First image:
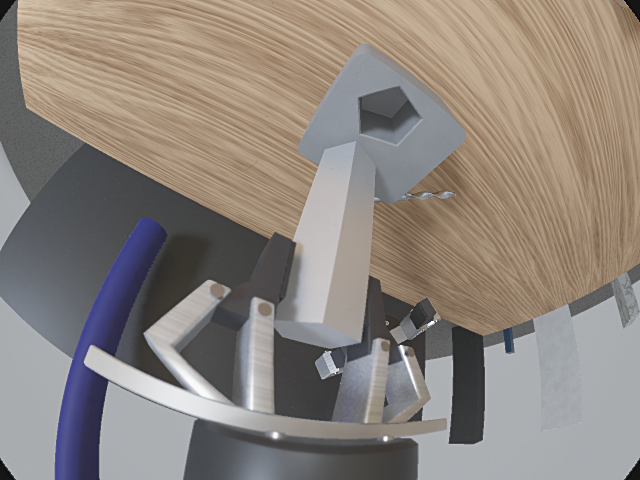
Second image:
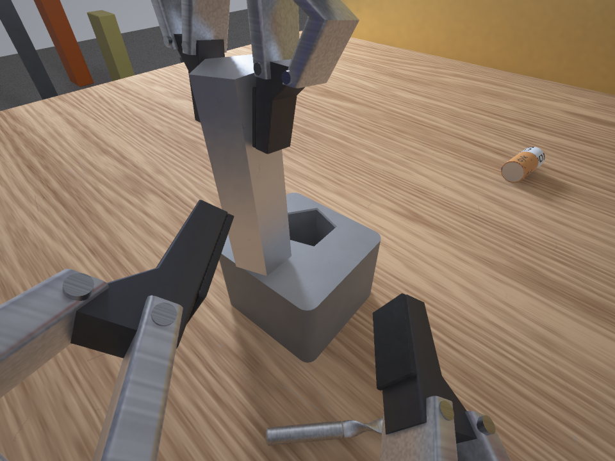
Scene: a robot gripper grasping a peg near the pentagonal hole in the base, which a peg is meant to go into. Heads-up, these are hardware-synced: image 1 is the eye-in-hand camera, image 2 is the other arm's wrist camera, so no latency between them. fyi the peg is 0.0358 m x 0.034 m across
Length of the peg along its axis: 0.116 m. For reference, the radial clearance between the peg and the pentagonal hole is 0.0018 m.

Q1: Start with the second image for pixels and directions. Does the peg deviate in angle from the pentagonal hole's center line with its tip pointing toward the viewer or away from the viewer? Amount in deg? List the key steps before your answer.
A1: Tip at [262, 255]
50 mm back along its center line: [252, 191]
If it were straight, that would be at [254, 192]
The difference has a component of 1.3 px away from the viewer
At about 1.06 px/mm, that's 1.3 / 1.06 = 1.2 mm
Its back end leans asin(1.2 / 50) = 1° that way, so its tip points toward the viewer
Answer: toward, 1°
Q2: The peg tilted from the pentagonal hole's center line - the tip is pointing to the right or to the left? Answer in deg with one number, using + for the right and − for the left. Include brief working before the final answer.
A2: Tip at [262, 255]
50 mm back along its center line: [252, 191]
If it were straight, that would be at [254, 192]
The difference has a component of 2.2 px to the left
At about 1.81 px/mm, that's 2.2 / 1.81 = 1.2 mm
Its back end leans asin(1.2 / 50) = 1° that way, so its tip points to the right
Answer: 1
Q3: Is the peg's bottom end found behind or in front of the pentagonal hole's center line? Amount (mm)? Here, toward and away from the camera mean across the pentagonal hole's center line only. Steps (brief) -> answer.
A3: The second image: tip at [262, 255], pentagonal hole at [306, 225]
The first image: tip at [348, 163], pentagonal hole at [387, 117]
Let g be the gap along the axis, d the offset away from the second image's camera, and s the offset to the right in the second image
s ≈ -31.2 mm
In the second image it looks -18.9 mm out along the axis: 0.75 g + 0.66 d + 0.06 s = -18.9
In the first image it looks 27.5 mm out along the axis: 0.39 g - 0.92 d + 0.02 s = 27.5
Solving: g = 3.1 mm, d = -29.3 mm
Answer: in front, 29.3 mm
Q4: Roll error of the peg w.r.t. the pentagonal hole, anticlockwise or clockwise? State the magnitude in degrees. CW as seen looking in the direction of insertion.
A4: clockwise, 1°
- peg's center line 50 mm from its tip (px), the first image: [338, 214]
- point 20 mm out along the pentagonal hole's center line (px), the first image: [390, 131]
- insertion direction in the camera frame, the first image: [0.16, -0.79, 0.60]
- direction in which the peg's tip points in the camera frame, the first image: [0.19, -0.77, 0.61]
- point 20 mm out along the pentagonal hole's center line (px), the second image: [306, 203]
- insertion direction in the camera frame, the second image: [0.01, 0.74, 0.67]
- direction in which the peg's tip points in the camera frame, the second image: [0.03, 0.75, 0.66]
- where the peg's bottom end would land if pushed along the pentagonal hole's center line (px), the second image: [263, 258]
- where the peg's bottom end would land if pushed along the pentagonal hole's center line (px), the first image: [348, 161]
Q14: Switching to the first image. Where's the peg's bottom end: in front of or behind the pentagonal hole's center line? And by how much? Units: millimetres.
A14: behind, 34.6 mm
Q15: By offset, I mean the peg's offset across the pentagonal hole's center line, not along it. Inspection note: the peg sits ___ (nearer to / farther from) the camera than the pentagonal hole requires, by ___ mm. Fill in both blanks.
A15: Farther from, 34.6 mm
